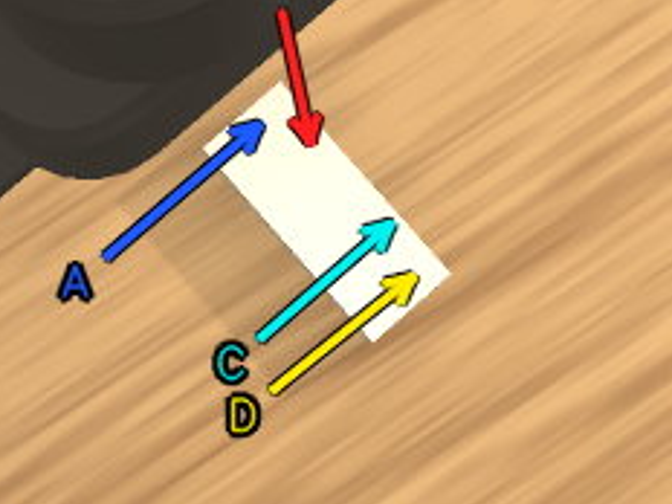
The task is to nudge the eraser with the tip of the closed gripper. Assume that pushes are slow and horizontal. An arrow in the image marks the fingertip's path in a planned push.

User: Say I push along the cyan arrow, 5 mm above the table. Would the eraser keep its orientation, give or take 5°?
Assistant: No.
